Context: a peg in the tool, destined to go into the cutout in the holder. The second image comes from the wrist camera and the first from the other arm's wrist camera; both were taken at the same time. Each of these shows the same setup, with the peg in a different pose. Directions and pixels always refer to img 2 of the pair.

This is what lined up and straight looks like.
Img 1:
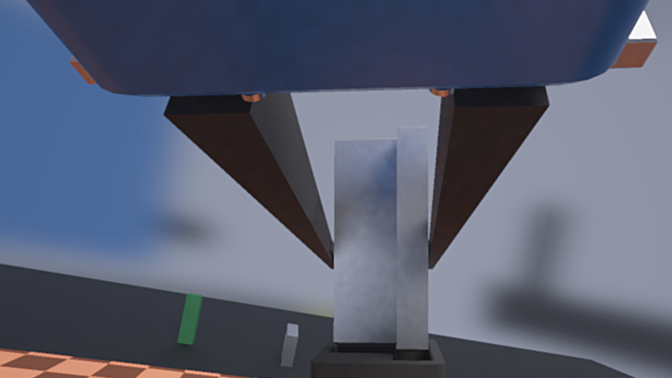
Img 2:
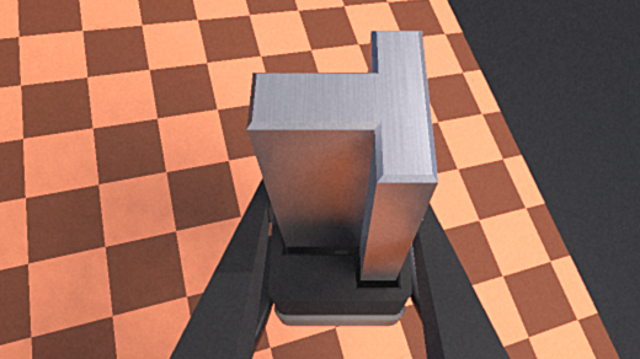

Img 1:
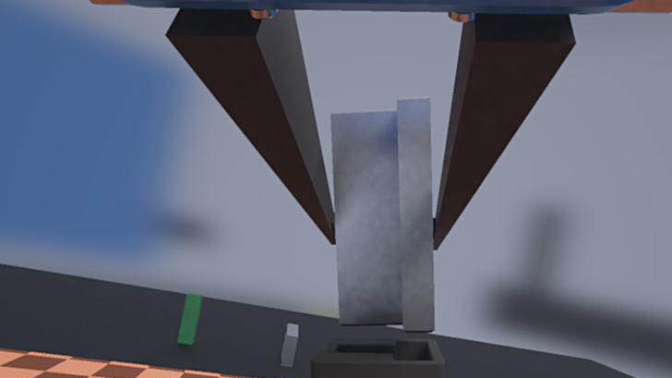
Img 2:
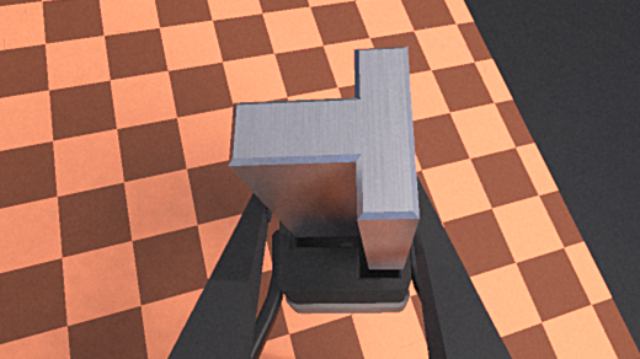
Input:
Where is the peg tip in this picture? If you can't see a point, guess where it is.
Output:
[348, 216]
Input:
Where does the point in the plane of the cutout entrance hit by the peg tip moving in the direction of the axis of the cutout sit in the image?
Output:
[349, 226]
